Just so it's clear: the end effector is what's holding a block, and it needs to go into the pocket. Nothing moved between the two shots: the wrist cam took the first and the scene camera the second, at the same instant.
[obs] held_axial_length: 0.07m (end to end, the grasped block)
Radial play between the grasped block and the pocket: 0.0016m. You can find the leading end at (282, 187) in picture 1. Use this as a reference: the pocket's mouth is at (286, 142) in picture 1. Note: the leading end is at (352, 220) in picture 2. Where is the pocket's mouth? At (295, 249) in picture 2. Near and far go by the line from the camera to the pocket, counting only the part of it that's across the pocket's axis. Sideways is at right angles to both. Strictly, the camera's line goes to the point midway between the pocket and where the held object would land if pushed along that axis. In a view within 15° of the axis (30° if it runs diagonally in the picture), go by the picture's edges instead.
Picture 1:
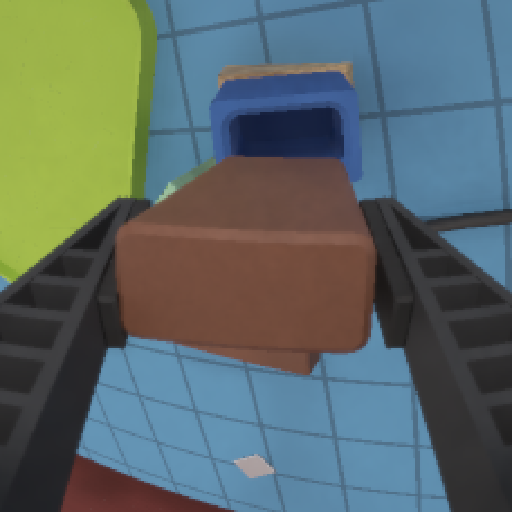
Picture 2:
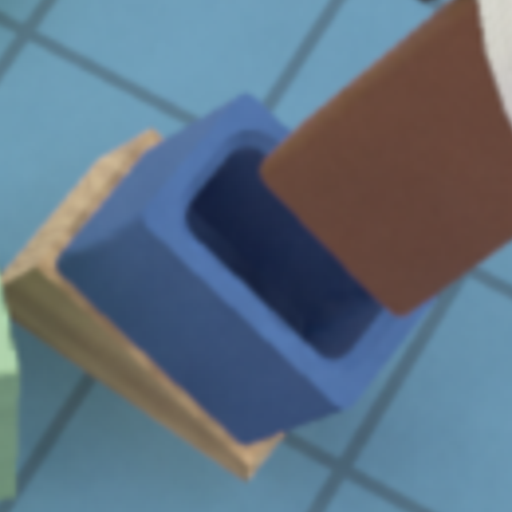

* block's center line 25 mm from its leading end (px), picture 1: (273, 209)
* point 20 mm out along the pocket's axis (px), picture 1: (287, 165)
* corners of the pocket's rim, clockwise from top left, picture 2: (249, 132), (409, 282), (341, 368), (180, 216)
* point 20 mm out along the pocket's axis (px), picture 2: (352, 222)
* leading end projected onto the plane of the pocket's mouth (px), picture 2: (275, 257)
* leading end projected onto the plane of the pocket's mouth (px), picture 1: (282, 153)
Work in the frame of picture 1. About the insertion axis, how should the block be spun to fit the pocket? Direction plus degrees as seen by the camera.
CCW 6°
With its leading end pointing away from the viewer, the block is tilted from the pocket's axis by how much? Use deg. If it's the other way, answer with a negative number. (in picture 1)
11
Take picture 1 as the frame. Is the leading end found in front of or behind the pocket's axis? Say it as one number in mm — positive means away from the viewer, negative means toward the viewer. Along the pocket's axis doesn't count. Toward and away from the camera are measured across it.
3.1
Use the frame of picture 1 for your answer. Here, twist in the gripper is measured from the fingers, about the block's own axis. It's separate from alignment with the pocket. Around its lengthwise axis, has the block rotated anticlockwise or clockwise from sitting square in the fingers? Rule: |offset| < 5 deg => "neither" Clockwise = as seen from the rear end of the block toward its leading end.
neither
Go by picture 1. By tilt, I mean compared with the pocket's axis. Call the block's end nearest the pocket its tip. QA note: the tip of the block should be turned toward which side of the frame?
Left
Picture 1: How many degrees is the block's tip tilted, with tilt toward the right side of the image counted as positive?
4°
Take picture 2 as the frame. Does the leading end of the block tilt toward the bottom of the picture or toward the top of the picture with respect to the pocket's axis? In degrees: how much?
7 deg down
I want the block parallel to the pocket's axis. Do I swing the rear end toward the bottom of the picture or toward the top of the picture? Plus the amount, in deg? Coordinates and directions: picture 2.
7 deg down
